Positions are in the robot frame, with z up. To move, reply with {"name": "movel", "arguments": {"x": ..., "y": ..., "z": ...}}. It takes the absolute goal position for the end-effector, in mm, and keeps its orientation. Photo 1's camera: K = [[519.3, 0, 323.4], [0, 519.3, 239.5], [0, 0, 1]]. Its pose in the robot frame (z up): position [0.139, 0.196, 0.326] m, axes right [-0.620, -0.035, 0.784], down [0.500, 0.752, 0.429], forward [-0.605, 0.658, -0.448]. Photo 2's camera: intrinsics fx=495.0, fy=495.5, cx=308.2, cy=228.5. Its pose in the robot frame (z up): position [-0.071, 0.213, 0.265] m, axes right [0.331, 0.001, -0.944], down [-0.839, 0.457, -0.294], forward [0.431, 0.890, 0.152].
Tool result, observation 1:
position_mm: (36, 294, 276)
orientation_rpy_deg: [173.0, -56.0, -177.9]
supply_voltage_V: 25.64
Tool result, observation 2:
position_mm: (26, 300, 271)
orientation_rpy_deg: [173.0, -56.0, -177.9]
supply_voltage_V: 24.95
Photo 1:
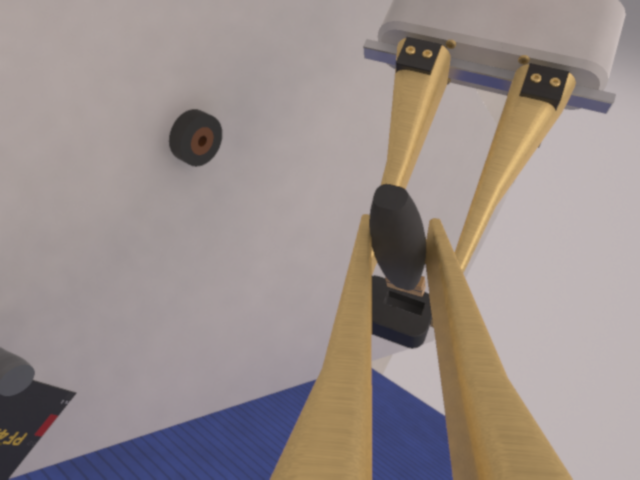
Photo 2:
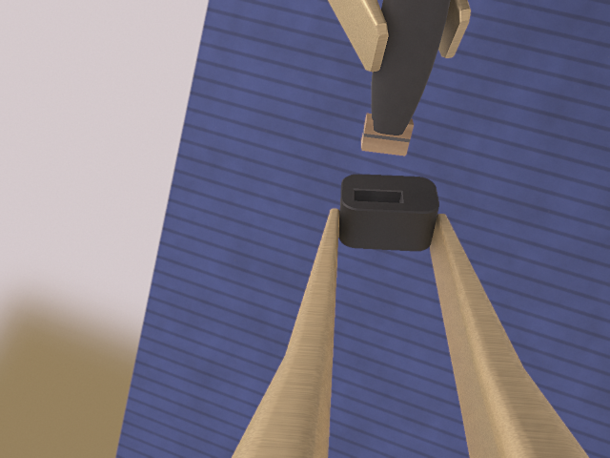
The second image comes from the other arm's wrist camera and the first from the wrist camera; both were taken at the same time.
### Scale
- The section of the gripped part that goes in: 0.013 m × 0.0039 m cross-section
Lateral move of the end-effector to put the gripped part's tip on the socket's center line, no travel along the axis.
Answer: {"name": "movel", "arguments": {"x": 26, "y": 300, "z": 271}}
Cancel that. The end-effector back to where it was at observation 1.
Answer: {"name": "movel", "arguments": {"x": 36, "y": 294, "z": 276}}
